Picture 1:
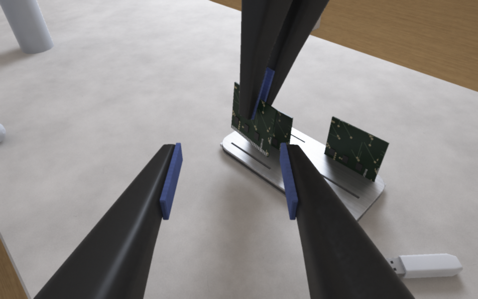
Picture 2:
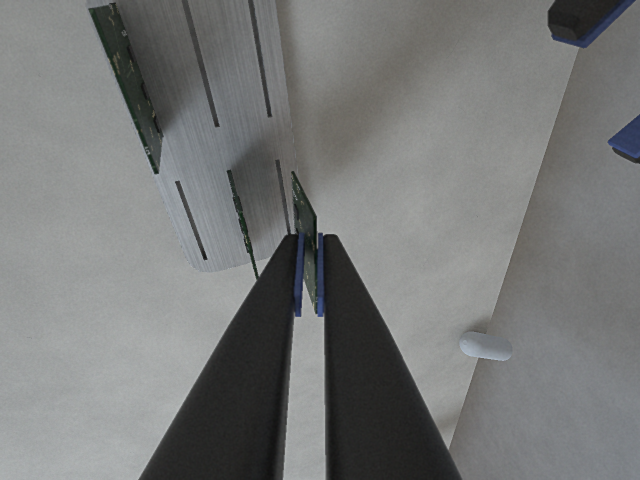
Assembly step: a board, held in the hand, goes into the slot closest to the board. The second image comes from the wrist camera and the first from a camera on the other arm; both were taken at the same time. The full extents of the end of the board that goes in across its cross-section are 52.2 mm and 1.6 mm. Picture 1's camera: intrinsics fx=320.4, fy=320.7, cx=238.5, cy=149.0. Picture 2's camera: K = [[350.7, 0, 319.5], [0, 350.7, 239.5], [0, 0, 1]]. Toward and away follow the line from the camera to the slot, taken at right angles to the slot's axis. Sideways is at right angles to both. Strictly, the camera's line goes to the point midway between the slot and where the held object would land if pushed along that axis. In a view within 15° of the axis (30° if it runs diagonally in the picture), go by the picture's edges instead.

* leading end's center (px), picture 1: x=249, y=141
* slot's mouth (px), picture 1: x=250, y=155
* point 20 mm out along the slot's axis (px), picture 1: x=250, y=139
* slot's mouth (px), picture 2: x=284, y=201
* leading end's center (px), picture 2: x=294, y=216
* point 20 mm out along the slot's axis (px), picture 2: x=292, y=218
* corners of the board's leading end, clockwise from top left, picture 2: x=290, y=172, x=293, y=172, x=298, y=254, x=295, y=254
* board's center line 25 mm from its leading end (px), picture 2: x=304, y=240
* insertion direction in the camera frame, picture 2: [-0.31, -0.55, 0.77]
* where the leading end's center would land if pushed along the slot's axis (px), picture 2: x=286, y=200
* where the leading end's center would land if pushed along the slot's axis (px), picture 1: x=249, y=156
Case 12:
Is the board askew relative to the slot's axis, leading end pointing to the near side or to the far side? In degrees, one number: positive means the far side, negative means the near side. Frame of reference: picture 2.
4.2
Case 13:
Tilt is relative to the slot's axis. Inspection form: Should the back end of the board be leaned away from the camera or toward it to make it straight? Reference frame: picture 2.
The back end should be leaned 4.2° away from the camera.
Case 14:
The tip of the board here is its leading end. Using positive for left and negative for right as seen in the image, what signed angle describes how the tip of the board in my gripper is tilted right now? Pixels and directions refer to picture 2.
-2.9°
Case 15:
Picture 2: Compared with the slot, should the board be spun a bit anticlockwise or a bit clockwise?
anticlockwise
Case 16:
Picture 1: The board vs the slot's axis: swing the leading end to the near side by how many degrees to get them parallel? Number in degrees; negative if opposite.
-0.6
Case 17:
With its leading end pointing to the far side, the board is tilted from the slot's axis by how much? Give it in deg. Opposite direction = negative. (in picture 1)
-0.6
